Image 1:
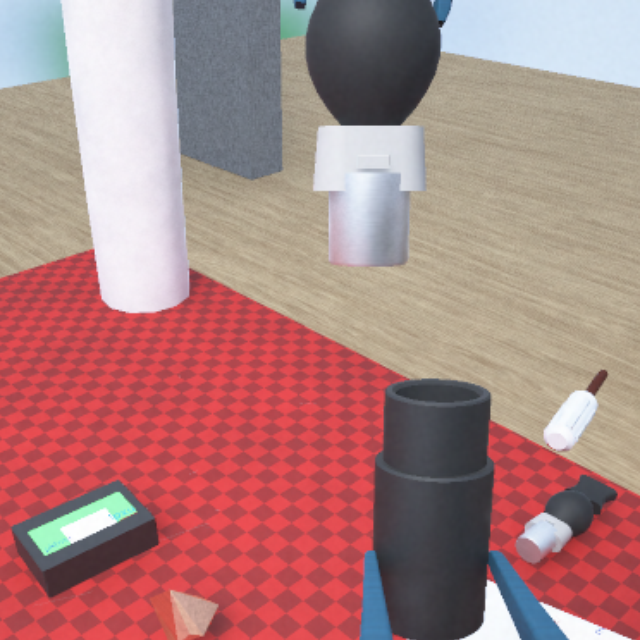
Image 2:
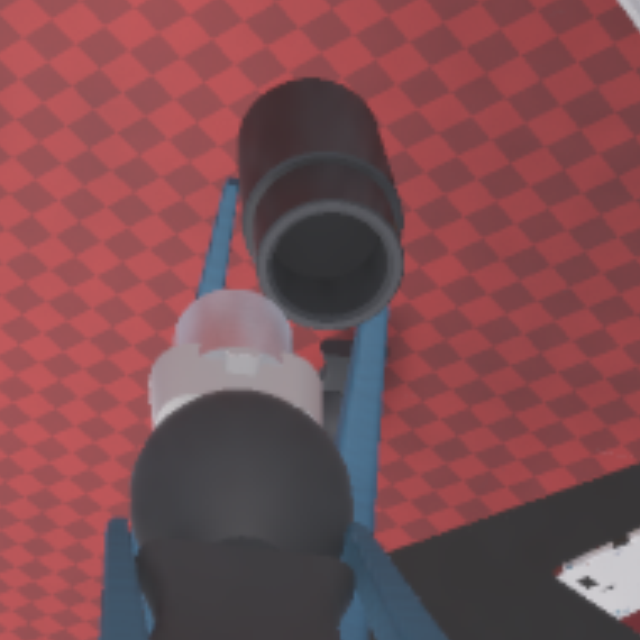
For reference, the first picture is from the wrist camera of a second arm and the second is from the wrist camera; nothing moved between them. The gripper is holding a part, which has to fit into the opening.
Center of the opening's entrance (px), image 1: [437, 390]
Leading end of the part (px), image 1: [367, 263]
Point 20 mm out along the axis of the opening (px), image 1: [442, 285]
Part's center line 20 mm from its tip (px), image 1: [370, 147]
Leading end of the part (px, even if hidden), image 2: [232, 338]
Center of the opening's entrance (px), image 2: [330, 267]
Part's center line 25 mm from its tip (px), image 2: [237, 445]
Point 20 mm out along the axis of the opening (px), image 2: [342, 335]
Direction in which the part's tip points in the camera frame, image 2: [0.12, -0.39, 0.91]
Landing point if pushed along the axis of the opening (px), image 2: [229, 256]
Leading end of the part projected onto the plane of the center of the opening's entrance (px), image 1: [365, 390]
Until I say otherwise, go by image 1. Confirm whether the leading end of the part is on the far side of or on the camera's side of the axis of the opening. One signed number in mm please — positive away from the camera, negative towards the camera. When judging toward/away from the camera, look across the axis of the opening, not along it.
-1.9
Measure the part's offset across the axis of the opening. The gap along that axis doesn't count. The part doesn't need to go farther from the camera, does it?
Yes, it does.
